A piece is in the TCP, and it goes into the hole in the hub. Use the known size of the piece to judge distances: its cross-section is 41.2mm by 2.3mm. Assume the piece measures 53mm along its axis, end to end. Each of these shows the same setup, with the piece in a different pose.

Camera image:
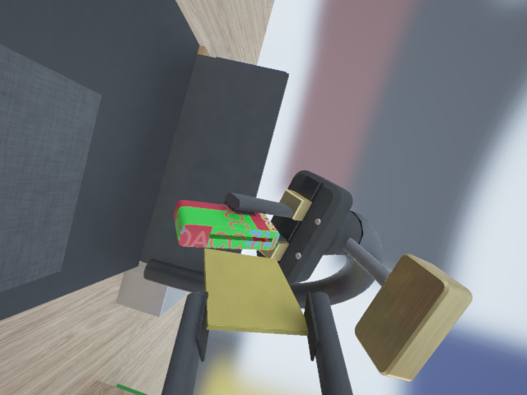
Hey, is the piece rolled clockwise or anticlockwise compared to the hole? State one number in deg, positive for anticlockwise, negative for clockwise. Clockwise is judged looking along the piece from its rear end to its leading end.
0
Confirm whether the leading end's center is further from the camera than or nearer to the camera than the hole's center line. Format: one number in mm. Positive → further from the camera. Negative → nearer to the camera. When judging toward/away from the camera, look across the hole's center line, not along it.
-2.1
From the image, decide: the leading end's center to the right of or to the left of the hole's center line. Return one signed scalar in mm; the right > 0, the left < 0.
-4.9
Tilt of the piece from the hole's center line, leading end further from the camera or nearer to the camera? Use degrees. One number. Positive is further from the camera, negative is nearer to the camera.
+12
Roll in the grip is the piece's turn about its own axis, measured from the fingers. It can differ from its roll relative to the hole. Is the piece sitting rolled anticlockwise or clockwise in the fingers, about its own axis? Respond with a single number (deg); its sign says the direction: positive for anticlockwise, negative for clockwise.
-17
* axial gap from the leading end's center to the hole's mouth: 15.1 mm

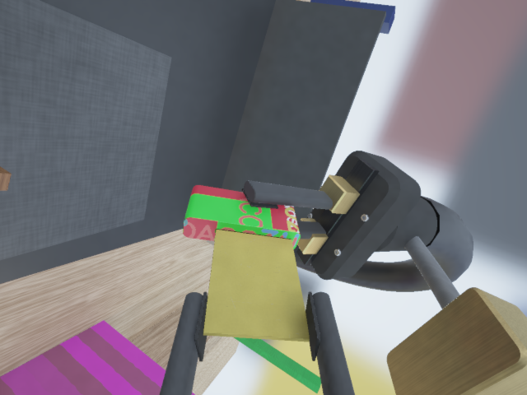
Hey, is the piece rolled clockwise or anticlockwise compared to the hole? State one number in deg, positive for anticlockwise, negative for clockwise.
0
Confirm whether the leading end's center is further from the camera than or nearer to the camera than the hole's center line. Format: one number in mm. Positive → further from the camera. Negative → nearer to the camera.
-0.1
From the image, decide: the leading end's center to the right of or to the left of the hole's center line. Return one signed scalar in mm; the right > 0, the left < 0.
+0.2
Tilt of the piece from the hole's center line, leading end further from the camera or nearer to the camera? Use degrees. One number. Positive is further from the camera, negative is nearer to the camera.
0
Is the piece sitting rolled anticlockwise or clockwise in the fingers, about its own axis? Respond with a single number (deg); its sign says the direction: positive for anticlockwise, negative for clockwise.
-13
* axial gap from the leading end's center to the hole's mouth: 0.2 mm

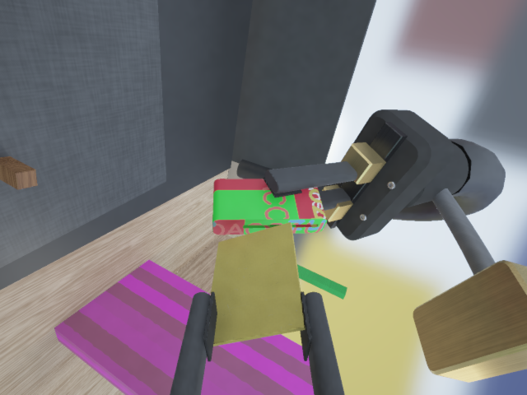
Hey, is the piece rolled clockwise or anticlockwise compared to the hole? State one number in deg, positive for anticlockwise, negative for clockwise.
+27
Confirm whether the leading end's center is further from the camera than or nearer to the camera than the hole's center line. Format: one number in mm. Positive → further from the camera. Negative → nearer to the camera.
-2.3
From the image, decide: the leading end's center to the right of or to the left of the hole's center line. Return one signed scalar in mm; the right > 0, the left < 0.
-15.0
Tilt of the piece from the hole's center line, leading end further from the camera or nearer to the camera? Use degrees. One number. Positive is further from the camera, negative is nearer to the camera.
+12
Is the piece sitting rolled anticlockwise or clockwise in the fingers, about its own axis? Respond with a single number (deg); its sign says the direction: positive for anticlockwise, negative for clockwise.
+22
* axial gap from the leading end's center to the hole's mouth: 4.0 mm

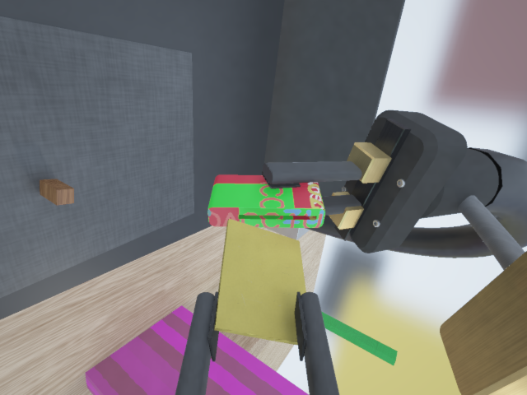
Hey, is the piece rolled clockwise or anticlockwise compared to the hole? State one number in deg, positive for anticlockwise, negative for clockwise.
-25
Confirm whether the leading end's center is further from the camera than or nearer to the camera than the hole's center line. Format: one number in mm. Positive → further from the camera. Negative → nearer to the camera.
+4.1
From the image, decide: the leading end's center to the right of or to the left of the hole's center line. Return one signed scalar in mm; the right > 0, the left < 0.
-7.0
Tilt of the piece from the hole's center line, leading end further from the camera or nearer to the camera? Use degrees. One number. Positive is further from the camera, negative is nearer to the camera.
-2
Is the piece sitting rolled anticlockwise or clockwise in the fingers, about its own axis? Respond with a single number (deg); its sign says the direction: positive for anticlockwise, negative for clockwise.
-25
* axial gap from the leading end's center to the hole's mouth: 5.8 mm

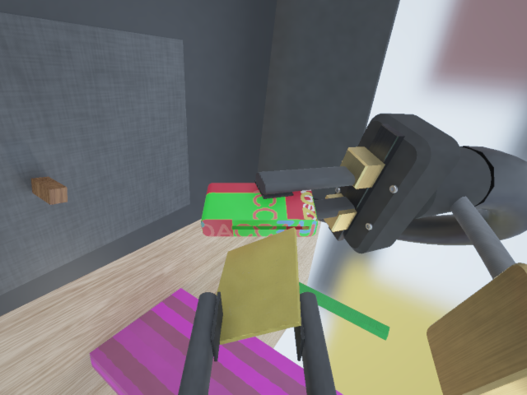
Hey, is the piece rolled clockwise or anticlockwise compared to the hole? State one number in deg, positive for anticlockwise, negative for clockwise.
+30
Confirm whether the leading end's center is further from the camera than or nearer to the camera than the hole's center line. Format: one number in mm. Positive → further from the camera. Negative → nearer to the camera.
+5.9
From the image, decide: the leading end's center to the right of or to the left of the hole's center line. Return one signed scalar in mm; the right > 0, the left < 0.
-5.5
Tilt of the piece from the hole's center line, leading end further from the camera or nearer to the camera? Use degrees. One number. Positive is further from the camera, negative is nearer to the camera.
+13
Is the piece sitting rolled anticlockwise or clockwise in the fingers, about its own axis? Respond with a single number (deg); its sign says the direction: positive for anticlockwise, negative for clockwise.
+29
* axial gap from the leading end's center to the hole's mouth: 4.3 mm

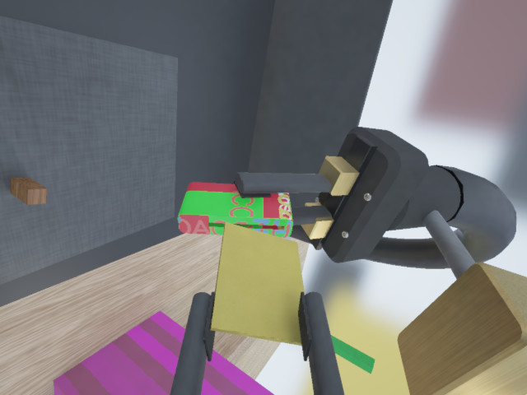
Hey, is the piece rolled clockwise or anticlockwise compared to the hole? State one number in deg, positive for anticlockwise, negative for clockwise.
-19
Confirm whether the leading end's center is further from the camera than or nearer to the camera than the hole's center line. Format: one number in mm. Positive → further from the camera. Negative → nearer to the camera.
-0.3
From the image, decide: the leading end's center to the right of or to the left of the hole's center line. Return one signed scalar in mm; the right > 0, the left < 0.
+8.3
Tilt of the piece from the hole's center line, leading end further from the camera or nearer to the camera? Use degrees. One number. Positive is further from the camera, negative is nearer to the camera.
0
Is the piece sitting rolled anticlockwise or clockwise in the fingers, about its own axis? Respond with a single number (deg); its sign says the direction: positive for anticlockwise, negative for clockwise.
-22
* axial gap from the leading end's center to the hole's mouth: 5.5 mm

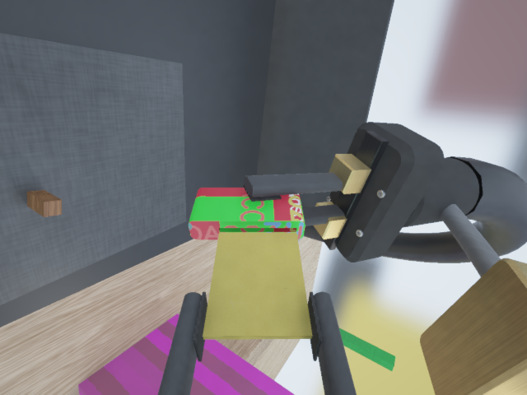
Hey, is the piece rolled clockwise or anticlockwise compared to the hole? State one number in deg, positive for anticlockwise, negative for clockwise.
0
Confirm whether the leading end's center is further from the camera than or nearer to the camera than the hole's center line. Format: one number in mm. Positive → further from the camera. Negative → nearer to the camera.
0.0
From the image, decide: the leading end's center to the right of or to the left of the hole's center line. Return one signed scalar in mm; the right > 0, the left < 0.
0.0
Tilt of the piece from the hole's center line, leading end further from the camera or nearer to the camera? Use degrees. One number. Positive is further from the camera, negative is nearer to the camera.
0
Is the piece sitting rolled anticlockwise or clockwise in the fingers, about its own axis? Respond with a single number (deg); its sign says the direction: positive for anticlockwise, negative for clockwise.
0
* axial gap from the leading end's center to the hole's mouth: 2.6 mm

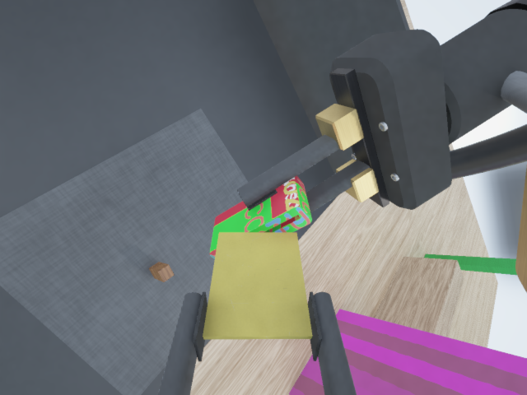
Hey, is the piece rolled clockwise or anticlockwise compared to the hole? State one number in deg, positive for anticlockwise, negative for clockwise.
-37
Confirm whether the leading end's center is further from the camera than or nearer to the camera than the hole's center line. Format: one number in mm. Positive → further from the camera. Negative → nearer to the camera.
-0.7
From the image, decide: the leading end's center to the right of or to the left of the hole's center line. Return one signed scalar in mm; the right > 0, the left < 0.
-4.3
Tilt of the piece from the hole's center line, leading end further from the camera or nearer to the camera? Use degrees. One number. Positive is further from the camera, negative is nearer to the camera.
+1
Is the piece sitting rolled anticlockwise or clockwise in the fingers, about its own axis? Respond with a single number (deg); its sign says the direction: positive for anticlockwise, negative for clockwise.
0
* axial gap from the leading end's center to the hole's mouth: 0.4 mm
